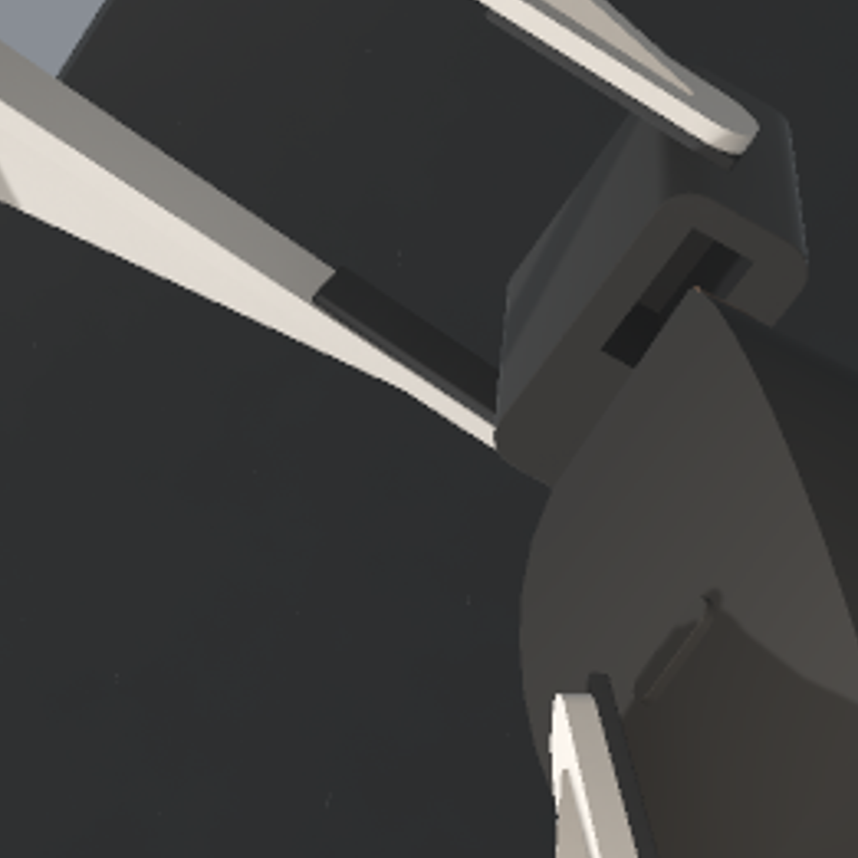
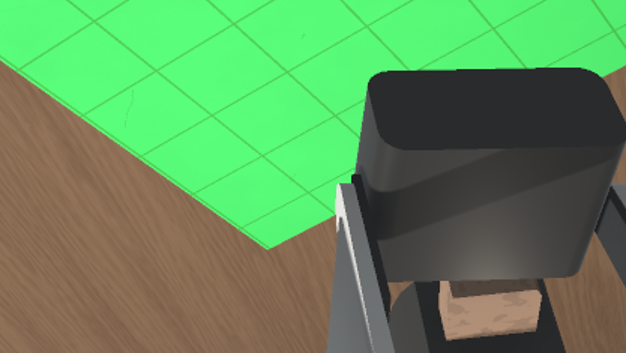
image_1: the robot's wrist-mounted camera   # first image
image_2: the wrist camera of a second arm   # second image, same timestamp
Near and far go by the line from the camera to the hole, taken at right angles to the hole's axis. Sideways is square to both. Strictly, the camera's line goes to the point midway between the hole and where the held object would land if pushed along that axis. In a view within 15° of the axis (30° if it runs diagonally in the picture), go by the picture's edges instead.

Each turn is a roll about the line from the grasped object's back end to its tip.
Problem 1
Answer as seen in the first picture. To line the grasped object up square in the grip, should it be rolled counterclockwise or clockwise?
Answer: Counterclockwise
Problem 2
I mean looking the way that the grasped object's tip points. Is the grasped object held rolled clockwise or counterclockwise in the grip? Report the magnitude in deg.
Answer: 28° clockwise
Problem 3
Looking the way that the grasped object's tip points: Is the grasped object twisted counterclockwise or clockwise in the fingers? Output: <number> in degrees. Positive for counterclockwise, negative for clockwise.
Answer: -28
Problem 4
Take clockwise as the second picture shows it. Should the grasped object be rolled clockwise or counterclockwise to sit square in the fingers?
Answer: Clockwise
